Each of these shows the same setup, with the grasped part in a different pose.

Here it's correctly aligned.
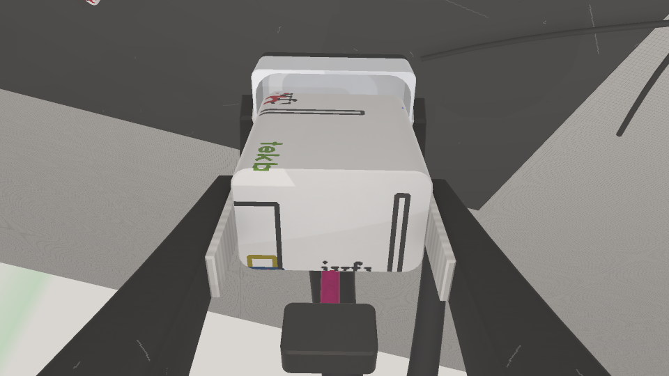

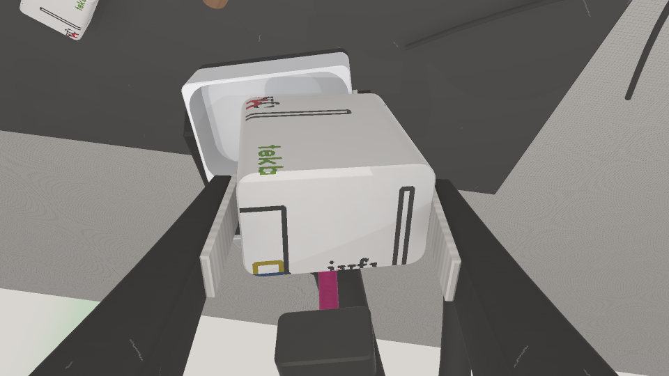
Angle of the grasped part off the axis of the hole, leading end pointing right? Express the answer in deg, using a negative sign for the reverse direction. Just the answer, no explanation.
-9
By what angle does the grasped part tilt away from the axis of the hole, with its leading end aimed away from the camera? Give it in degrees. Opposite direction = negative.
2
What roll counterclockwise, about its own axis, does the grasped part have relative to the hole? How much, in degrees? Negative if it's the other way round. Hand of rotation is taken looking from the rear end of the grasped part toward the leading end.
-8
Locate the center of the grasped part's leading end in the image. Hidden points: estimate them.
(313, 137)
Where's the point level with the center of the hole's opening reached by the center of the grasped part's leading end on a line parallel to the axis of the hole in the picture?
(314, 132)
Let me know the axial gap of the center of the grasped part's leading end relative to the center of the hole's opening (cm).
0.43 cm

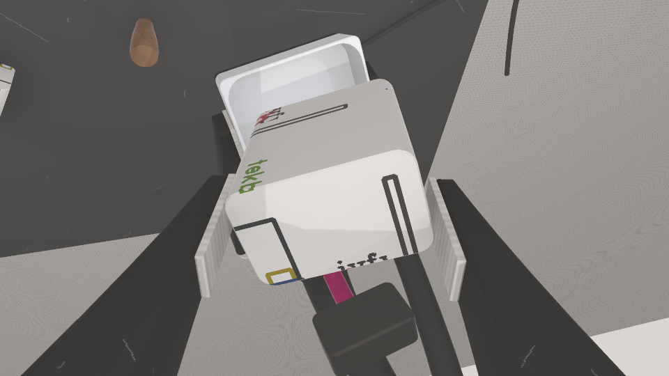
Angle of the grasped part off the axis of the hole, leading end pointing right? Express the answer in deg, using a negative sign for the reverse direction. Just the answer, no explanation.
18
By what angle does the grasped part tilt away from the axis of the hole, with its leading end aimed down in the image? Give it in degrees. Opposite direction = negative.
-9
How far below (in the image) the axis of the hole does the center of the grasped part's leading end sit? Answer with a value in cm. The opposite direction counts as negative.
0.57
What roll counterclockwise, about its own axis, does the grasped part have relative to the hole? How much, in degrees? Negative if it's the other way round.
2
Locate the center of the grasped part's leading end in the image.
(332, 135)
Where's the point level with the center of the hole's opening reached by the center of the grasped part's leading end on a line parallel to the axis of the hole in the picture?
(310, 118)
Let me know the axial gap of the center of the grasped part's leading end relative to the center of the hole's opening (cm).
3.14 cm

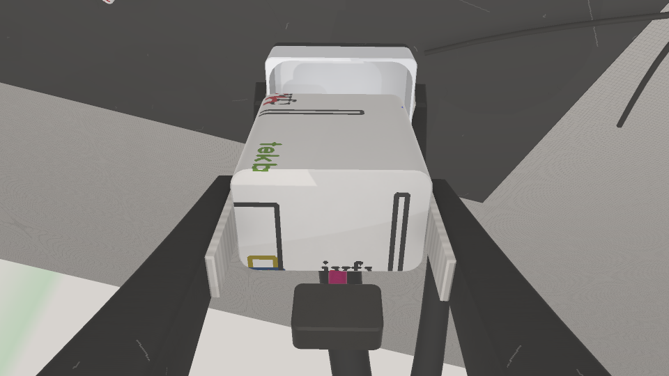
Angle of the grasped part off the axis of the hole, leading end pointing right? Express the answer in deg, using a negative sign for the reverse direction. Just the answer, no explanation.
-1
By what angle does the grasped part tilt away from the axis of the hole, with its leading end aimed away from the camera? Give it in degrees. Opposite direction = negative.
0
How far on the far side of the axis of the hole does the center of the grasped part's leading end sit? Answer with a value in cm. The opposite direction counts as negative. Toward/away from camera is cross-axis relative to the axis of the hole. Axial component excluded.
0.02
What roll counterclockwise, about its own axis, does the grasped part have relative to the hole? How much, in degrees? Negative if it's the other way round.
0
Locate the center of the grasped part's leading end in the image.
(332, 135)
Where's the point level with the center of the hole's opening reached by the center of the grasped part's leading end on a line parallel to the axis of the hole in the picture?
(333, 108)
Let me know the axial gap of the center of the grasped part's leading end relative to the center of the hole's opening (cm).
2.89 cm

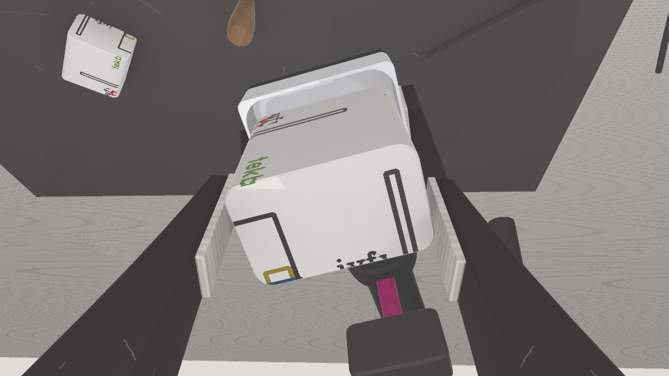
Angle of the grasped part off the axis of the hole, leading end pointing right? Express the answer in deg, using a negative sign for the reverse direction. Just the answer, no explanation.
0
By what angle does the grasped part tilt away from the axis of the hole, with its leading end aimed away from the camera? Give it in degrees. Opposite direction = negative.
0
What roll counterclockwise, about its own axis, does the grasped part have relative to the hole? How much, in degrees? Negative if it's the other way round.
0
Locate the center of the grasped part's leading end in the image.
(330, 142)
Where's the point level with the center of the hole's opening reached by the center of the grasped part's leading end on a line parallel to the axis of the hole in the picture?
(330, 133)
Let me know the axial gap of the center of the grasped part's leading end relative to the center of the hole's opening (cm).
1.02 cm

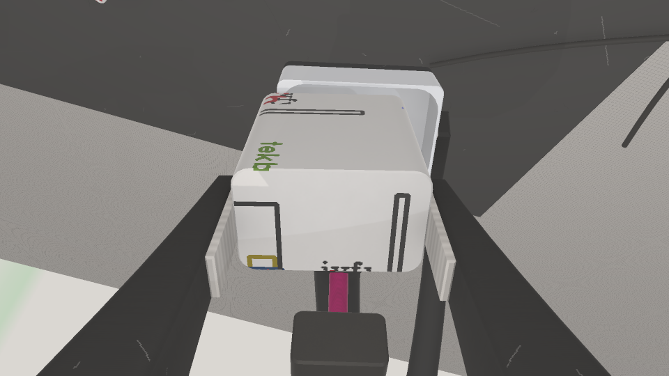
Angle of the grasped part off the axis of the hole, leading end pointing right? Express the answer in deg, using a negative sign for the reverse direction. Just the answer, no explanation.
0
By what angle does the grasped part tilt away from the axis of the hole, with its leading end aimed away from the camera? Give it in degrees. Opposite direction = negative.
0
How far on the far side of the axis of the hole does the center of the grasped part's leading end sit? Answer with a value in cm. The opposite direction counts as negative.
-0.37
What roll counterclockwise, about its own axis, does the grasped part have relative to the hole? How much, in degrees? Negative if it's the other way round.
1
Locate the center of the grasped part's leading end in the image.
(332, 135)
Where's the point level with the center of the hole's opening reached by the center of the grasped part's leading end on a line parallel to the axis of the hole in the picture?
(332, 129)
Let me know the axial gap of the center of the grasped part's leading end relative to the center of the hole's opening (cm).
0.63 cm

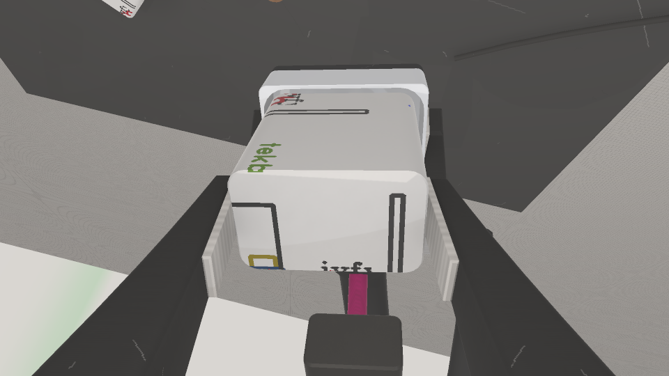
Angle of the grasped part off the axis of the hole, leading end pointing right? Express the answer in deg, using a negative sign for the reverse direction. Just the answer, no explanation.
0
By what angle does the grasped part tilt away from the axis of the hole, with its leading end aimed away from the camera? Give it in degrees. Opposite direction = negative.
0
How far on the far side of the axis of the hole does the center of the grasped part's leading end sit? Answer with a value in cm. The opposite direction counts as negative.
-0.31
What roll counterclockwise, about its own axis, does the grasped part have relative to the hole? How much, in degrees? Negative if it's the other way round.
0
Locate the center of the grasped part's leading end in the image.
(342, 135)
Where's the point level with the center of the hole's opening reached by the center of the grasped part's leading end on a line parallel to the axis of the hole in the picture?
(343, 132)
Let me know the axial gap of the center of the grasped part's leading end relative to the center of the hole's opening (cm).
0.28 cm

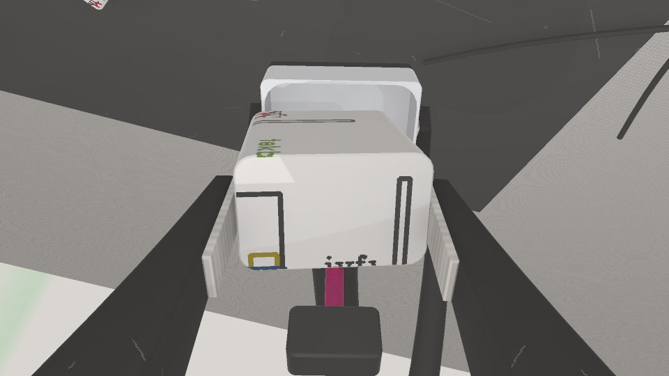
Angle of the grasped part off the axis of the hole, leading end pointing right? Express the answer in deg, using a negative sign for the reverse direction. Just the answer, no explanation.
-5
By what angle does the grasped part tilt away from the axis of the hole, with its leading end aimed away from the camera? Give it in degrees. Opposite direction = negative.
10
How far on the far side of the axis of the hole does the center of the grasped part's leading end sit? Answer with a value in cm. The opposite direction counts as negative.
0.31
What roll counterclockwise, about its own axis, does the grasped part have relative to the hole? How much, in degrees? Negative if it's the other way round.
0
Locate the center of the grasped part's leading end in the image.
(321, 153)
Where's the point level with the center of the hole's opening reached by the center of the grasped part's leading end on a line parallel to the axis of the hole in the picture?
(321, 139)
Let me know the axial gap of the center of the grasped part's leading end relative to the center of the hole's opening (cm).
1.35 cm
